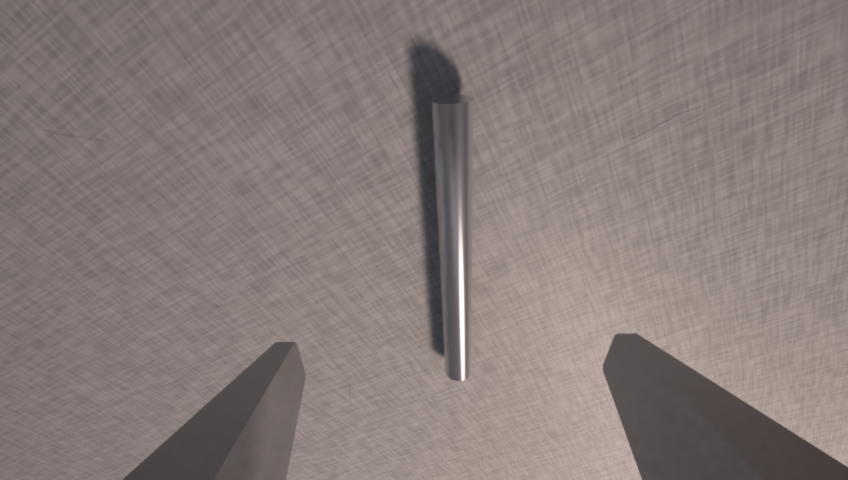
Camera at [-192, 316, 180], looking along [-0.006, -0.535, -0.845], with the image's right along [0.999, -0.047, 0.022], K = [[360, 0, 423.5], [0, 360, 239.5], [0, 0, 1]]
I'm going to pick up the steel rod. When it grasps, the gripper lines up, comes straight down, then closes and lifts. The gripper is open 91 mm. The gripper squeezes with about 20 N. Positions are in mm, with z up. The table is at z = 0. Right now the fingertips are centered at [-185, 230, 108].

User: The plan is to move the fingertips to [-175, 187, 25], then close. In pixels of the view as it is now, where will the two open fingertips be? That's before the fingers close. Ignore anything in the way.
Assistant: [375, 287] and [540, 283]

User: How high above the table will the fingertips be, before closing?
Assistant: 25 mm

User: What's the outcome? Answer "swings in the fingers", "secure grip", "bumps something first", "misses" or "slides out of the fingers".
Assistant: misses

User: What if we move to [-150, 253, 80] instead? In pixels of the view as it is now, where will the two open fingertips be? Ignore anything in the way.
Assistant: [412, 234] and [690, 228]

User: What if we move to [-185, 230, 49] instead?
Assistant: [337, 247] and [546, 242]
